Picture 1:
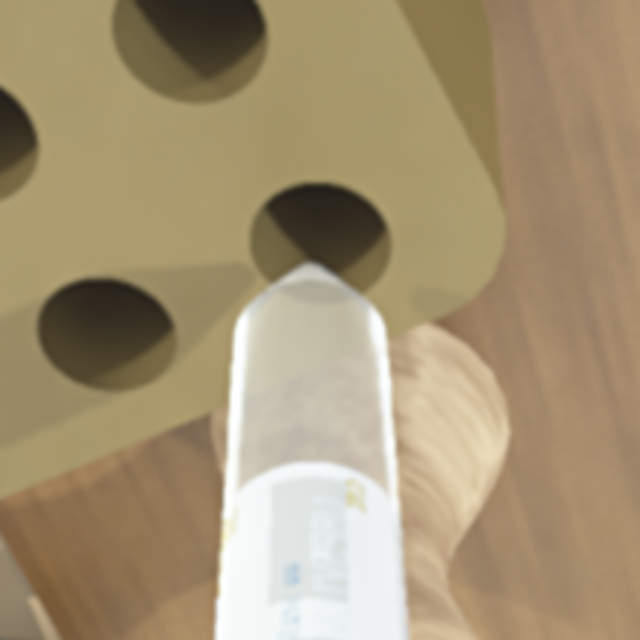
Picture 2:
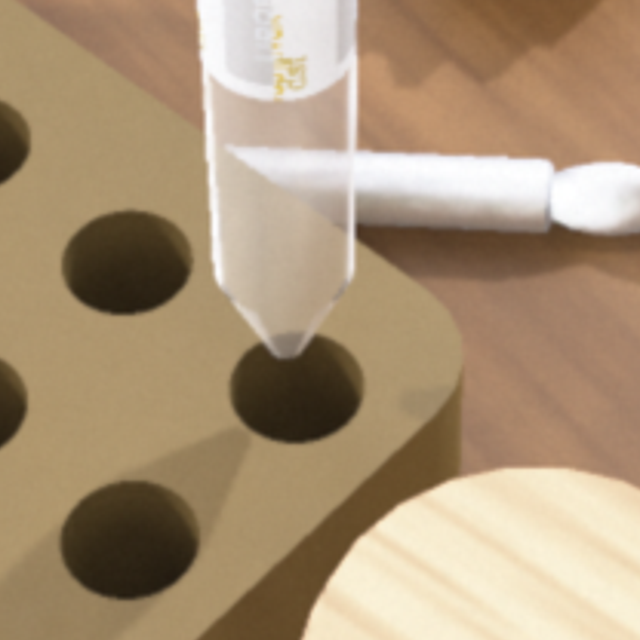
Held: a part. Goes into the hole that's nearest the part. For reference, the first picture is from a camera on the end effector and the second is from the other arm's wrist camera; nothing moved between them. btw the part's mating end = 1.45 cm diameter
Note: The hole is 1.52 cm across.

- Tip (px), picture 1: (310, 280)
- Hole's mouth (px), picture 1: (320, 244)
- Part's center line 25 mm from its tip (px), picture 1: (311, 411)
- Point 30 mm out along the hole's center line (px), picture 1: (306, 409)
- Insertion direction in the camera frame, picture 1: [-0.06, -0.62, 0.78]
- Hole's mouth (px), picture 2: (296, 387)
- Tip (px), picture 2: (286, 345)
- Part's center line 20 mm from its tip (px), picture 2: (283, 219)
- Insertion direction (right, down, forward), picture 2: [0.02, 0.48, 0.88]
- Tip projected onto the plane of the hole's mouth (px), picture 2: (289, 386)
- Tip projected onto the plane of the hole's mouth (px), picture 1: (314, 241)
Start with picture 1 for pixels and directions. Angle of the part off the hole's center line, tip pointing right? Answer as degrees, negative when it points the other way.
-3
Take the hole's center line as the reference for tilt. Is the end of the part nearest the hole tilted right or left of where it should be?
left
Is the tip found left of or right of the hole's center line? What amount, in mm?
0.7 mm left
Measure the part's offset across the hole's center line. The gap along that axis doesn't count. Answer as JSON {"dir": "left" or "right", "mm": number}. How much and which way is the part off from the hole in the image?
{"dir": "left", "mm": 0.7}
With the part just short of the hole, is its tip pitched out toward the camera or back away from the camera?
Back away from the camera
